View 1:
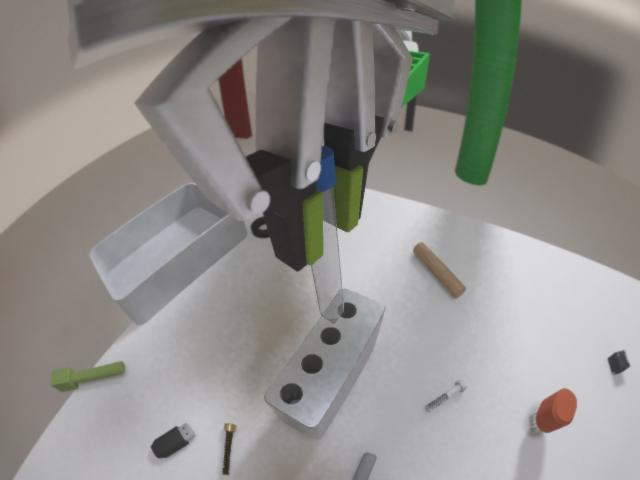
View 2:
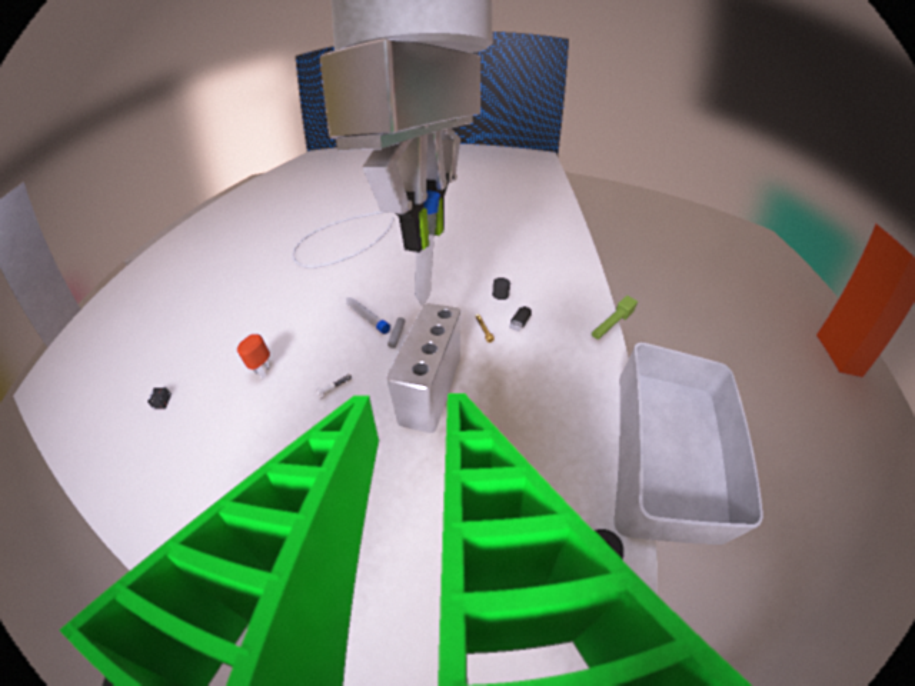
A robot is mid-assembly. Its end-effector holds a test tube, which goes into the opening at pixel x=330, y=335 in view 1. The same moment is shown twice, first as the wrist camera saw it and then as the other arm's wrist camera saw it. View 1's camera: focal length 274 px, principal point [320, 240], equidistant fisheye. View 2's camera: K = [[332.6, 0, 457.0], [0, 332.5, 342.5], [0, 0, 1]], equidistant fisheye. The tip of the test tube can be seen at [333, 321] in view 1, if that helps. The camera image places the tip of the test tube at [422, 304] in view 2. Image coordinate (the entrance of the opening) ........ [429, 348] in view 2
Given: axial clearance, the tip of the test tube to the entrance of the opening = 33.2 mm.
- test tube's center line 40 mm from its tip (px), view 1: [324, 257]
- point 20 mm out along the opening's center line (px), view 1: [330, 317]
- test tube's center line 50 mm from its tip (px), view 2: [425, 239]
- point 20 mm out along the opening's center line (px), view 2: [428, 327]
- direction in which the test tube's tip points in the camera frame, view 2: [-0.10, 0.69, 0.72]
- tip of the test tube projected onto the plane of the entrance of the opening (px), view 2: [424, 339]
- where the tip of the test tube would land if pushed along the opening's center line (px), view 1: [333, 351]

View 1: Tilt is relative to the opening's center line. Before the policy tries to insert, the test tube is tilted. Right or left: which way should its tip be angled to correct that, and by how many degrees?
Left, 4.7 degrees

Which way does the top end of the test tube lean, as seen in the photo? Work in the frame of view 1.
Left

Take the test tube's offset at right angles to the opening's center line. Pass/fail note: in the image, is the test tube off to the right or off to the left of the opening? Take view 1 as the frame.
Off to the right

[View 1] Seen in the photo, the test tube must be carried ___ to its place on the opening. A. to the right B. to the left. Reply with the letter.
B

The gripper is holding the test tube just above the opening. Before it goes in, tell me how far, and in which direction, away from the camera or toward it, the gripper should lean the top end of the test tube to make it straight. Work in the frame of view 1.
3.3 degrees, toward the camera

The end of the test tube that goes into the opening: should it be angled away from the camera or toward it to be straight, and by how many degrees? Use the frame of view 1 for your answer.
Away from the camera, 3.3°

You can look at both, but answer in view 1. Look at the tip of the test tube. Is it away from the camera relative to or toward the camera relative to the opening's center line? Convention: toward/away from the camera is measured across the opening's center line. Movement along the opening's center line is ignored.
toward
